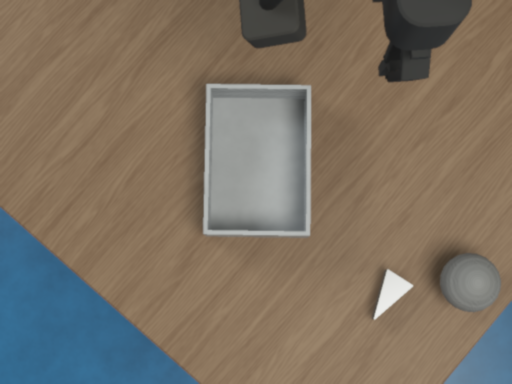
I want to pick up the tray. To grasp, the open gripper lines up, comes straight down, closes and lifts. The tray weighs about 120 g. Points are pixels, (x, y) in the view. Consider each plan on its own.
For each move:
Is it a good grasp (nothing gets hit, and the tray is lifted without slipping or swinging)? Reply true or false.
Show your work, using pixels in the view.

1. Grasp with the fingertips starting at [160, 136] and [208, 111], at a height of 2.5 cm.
Way in: a finger hits the tray at [206, 104].
Answer: false

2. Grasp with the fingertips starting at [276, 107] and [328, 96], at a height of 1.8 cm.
Way in: clear.
The fingers overlap it by 2.7 cm from their tips.
Width at the pads: 0.7 cm
Once gripped, the pads press on it head-on.
Weight: about 120 g
Center of mass: [257, 163], 8.3 cm horizontally from the middle of where it's gripped
The pads can hold that.
Answer: true

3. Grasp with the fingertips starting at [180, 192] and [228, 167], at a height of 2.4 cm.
Way in: clear.
The fingers overlap it by 2.1 cm from their tips.
Width at the pads: 1.2 cm
Once gripped, the pads press on it head-on.
Weight: about 120 g
Center of mass: [257, 163], 5.3 cm horizontally from the middle of where it's gripped
The pads can hold that.
Answer: true

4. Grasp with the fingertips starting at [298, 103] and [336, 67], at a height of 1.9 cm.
Way in: clear.
The fingers overlap it by 2.6 cm from their tips.
Width at the pads: 1.2 cm
Once gripped, the pads press on it about 20° from head-on.
Weight: about 120 g
Center of mass: [257, 163], 8.5 cm horizontally from the middle of where it's gripped
The pads can hold that.
Answer: true

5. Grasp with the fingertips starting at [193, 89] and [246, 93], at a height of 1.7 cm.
Way in: a finger hits the tray at [246, 88].
Answer: false
